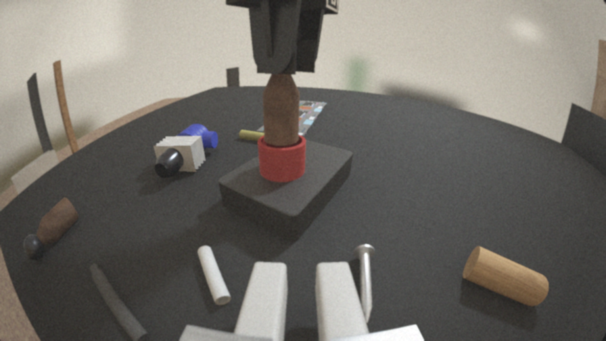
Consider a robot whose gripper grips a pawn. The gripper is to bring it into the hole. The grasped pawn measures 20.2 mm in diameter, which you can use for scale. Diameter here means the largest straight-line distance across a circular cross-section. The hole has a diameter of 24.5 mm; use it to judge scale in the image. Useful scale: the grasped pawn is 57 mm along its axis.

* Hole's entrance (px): (281,139)
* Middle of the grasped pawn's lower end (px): (281,139)
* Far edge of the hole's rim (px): (281,132)
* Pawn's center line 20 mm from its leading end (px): (281,106)
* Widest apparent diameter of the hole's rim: 41 px
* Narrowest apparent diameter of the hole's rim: 16 px
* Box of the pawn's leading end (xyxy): [265, 133, 297, 145]
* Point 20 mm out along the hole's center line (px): (281,106)
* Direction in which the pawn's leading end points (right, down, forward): [-0.03, 0.87, 0.50]
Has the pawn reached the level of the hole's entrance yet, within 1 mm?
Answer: Yes
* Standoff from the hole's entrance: 0 mm
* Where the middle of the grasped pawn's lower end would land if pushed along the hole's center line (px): (281,139)
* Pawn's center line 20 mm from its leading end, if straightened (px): (281,106)
